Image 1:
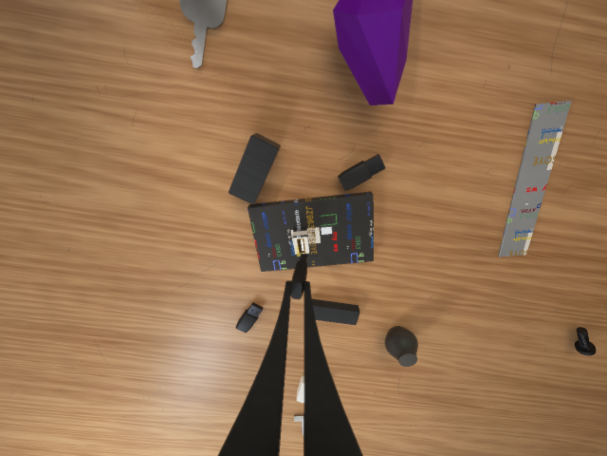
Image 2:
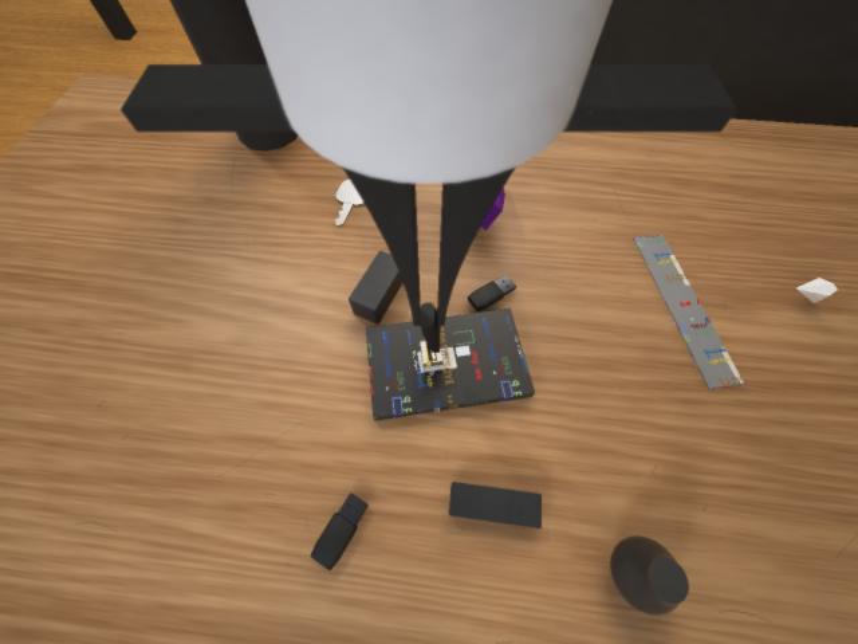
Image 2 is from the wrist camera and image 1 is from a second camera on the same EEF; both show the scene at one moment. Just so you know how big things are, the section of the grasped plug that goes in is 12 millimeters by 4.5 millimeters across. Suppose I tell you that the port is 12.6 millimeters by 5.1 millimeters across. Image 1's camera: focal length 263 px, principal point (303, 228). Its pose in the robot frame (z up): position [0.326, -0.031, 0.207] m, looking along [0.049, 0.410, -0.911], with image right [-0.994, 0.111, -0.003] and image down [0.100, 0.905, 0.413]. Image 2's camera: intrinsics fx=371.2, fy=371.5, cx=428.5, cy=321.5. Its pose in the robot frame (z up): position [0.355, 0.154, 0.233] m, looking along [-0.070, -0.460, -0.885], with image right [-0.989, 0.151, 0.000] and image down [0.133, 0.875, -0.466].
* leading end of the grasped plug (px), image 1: (304, 260)
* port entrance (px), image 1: (301, 246)
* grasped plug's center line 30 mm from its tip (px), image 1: (297, 286)
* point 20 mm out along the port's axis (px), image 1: (300, 259)
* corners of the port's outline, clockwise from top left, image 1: (297, 239), (303, 238), (305, 252), (298, 253)
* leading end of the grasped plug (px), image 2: (436, 342)
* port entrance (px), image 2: (431, 351)
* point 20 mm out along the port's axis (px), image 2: (431, 337)
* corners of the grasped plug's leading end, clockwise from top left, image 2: (432, 333), (439, 333), (440, 352), (432, 353)
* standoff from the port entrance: 17.8 mm
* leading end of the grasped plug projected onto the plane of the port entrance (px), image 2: (435, 355)
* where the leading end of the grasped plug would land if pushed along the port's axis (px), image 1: (304, 248)

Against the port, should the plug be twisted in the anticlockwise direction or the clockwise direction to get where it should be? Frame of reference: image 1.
anticlockwise

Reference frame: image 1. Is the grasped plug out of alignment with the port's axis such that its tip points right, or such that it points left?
right

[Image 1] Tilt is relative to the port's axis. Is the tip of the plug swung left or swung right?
It's swung right.

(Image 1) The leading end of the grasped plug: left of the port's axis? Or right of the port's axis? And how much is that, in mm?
right, 2.4 mm

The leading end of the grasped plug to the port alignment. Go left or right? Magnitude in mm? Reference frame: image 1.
left, 2.4 mm

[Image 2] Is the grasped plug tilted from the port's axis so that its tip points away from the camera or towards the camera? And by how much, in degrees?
away, 1°

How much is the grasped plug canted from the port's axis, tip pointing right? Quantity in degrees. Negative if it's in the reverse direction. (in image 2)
+8

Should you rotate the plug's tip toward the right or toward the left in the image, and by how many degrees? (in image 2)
Toward the left, 8°
